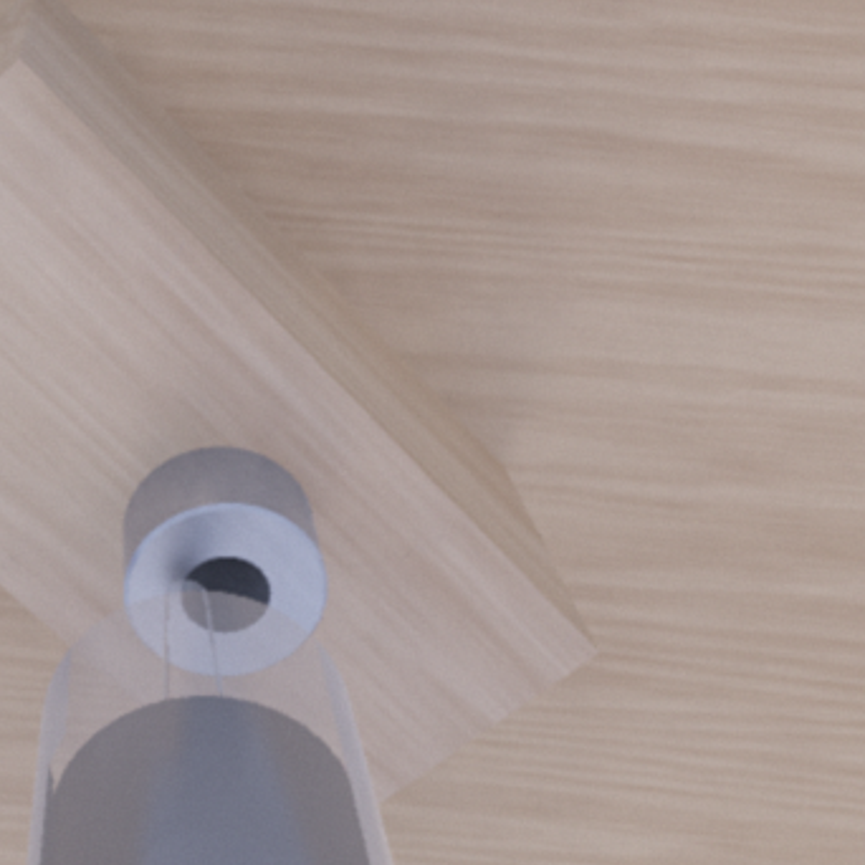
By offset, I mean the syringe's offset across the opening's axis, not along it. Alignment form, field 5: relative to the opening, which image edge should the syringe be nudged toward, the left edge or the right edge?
Right edge
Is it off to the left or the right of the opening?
left
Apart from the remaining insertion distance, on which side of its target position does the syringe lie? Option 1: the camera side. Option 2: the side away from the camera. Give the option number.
1
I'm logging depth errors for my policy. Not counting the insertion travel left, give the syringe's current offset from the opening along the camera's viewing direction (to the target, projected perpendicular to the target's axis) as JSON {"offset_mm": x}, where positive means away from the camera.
{"offset_mm": -1.1}
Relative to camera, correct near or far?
Far
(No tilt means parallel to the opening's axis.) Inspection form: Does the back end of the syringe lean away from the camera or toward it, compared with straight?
The back end leans 6° toward the camera.
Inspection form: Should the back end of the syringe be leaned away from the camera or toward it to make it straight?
The back end should be leaned 6° away from the camera.
